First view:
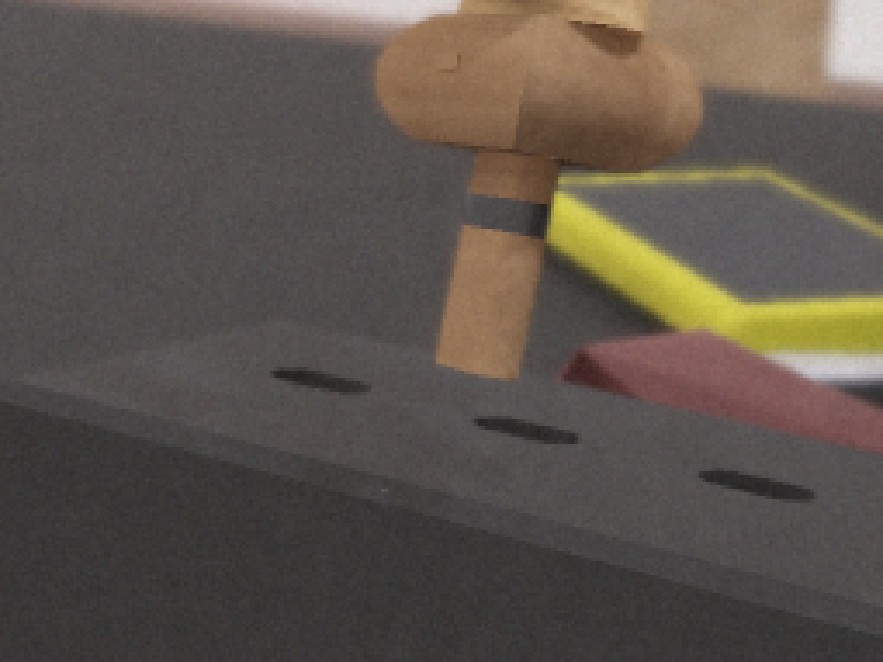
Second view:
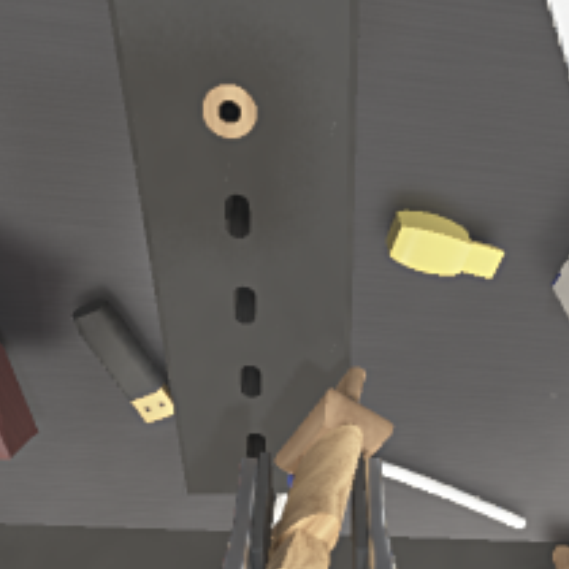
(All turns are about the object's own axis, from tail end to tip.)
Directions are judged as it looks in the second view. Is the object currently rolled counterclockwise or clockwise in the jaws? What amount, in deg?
29° clockwise
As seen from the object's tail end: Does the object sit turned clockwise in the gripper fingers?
Yes
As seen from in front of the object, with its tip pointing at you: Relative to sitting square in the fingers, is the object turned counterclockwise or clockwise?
Counterclockwise
